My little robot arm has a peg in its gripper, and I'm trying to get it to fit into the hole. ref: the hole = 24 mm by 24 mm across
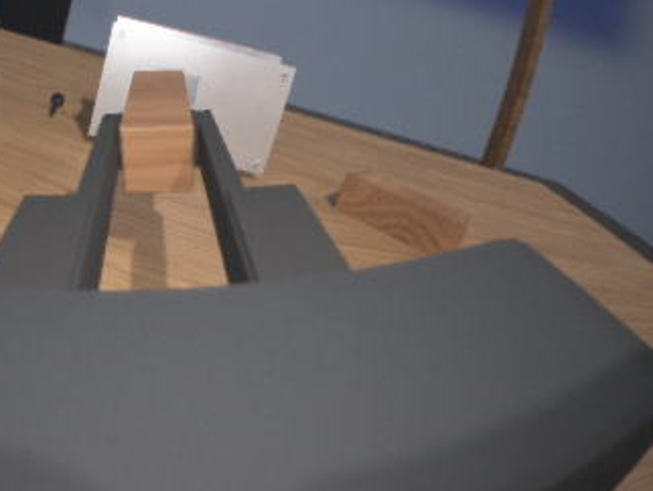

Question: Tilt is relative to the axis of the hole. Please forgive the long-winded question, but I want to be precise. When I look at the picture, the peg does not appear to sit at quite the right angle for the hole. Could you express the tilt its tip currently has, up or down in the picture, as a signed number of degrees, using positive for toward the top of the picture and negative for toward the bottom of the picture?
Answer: +3°
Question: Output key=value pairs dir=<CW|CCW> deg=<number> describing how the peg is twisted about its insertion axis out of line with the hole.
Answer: dir=CCW deg=17
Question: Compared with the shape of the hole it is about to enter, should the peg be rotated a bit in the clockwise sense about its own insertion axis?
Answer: Yes
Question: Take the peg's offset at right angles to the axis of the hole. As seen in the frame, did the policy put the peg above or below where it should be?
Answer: Above
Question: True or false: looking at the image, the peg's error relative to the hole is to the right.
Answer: False
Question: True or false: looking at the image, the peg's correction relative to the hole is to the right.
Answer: True
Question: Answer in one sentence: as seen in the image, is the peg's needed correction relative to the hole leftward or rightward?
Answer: Its needed correction is rightward.
